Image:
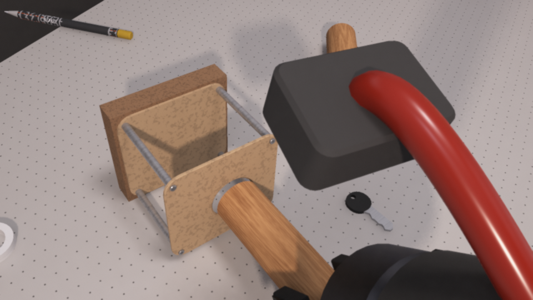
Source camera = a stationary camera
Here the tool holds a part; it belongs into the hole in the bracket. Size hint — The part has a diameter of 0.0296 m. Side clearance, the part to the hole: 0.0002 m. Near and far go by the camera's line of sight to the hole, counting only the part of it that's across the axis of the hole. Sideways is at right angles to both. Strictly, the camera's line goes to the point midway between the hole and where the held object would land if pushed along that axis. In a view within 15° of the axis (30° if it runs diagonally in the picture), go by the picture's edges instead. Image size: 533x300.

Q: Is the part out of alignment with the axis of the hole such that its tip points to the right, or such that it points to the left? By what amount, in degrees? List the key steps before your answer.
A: Tip at (237, 199)
50 mm back along its center line: (285, 255)
If it were straight, that would be at (285, 255)
The difference has a component of 0.0 px to the right
At about 1.75 px/mm, that's 0.0 / 1.75 = 0.0 mm
Its rear end leans asin(0.0 / 50) = 0° that way
=> 0°
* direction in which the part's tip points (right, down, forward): [-0.59, -0.59, 0.56]
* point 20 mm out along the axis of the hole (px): (251, 218)
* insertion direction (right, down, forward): [-0.59, -0.59, 0.56]
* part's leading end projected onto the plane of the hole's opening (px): (233, 195)
